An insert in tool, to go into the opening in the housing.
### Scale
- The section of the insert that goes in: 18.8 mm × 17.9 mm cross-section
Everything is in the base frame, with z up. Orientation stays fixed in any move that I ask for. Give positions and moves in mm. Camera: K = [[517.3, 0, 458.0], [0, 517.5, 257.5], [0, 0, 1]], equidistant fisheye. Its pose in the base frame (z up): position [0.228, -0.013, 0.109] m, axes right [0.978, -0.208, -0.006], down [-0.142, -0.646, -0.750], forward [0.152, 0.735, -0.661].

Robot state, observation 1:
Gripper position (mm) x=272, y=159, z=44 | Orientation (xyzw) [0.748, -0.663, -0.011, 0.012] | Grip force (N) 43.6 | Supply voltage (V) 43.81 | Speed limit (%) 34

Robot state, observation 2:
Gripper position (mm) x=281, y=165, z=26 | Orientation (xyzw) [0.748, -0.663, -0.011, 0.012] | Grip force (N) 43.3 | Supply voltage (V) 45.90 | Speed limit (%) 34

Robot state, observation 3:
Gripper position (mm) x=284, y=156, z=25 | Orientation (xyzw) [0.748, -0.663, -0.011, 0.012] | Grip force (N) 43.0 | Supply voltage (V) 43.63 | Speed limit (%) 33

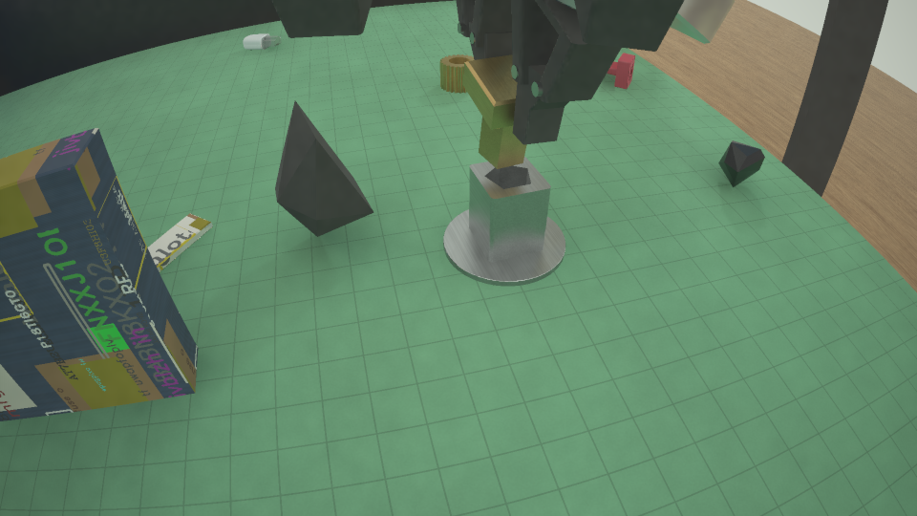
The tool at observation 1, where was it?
x=272, y=159, z=44

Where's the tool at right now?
x=284, y=156, z=25

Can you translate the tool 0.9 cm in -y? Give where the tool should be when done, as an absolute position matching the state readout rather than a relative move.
x=284, y=147, z=25

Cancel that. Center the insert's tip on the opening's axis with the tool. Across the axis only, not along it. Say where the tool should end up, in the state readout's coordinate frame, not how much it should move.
x=286, y=151, z=25
